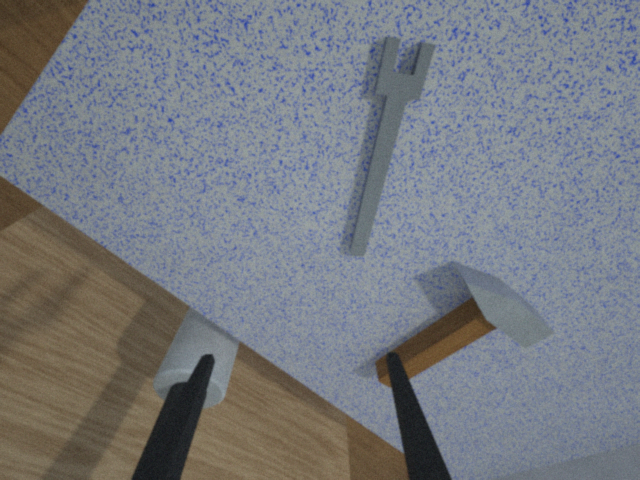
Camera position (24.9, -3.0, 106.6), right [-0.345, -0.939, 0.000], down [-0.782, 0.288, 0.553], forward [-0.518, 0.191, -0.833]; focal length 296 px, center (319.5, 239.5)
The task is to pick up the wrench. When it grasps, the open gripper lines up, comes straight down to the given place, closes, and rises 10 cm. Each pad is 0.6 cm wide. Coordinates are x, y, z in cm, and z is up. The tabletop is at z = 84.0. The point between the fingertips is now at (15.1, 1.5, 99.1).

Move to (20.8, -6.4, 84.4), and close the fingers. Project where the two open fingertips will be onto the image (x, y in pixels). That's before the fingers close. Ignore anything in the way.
(335, 93) and (440, 91)

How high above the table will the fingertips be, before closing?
0.4 cm

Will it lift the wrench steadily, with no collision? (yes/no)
yes
